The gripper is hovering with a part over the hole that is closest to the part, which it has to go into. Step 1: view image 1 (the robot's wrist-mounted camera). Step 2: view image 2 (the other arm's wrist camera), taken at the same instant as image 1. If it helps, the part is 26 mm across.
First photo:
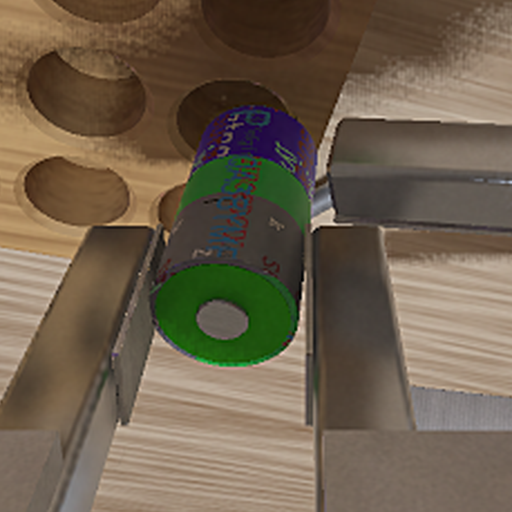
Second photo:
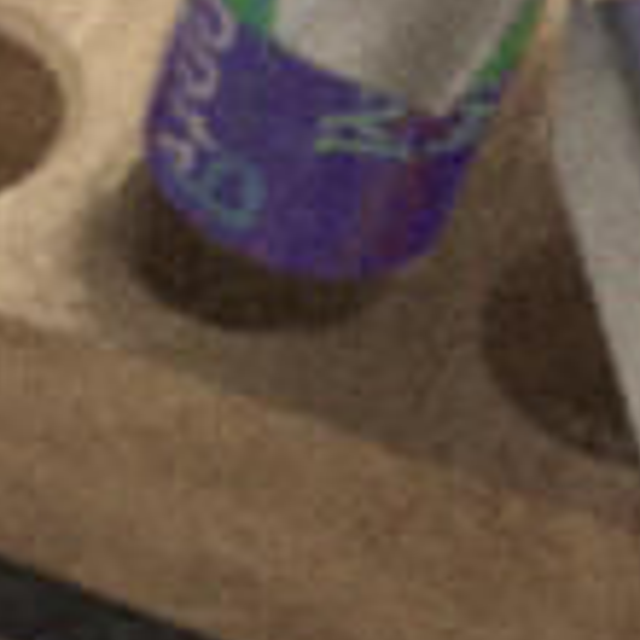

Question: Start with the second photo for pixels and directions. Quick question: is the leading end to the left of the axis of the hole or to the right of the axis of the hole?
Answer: right
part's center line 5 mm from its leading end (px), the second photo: [312, 119]
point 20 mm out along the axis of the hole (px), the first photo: [227, 193]
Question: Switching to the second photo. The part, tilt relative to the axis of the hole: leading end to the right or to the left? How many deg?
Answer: 11° left
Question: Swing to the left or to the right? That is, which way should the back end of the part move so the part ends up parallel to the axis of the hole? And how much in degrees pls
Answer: 11° left
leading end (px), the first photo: [258, 156]
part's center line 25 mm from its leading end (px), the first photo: [242, 226]
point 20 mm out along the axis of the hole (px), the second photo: [282, 29]
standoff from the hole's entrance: 11.2 mm
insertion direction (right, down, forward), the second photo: [-0.04, 0.79, 0.61]
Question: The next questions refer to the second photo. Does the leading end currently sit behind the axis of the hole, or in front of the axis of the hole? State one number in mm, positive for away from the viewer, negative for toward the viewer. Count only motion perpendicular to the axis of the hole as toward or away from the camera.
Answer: -6.4
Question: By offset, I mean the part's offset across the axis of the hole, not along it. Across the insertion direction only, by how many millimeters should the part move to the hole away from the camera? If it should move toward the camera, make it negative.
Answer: +6.4 mm
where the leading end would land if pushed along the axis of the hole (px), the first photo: [260, 122]
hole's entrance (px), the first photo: [233, 129]
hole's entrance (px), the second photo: [264, 205]
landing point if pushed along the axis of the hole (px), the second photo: [285, 261]
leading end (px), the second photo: [295, 165]
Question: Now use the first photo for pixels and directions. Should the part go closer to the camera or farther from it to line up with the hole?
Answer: Farther
